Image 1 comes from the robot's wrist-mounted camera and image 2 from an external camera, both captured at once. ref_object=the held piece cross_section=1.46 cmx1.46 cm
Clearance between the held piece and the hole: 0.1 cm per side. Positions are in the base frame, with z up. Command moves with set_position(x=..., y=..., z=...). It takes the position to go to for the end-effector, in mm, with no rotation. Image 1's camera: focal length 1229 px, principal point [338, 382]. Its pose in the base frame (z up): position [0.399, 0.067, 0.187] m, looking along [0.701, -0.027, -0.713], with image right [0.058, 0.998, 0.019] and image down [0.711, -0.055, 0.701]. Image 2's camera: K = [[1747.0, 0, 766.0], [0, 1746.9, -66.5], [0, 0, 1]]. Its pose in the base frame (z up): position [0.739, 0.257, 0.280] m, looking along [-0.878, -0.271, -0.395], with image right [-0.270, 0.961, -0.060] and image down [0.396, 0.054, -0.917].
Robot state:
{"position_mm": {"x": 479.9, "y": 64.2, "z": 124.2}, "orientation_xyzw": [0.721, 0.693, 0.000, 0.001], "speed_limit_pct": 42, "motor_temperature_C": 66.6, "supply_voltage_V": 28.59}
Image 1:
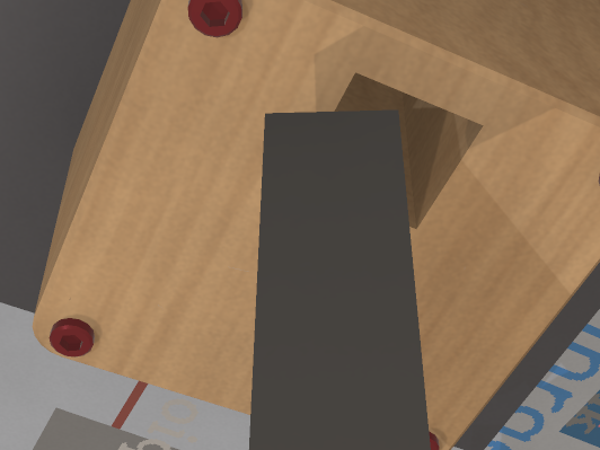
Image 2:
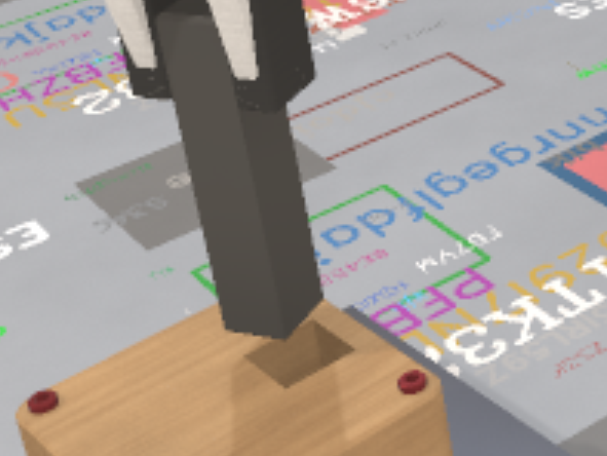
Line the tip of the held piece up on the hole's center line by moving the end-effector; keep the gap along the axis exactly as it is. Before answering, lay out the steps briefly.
Now at {"x": 479.9, "y": 64.2, "z": 124.2}
Move by {"x": 3.2, "y": 6.4, "z": 0.0}
x: 479.9 + 3.2 = 483.1
y: 64.2 + 6.4 = 70.6
z: 124.2 + 0.0 = 124.2
Final answer: set_position(x=483.1, y=70.6, z=124.2)
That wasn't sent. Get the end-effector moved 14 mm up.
set_position(x=479.9, y=64.2, z=138.2)
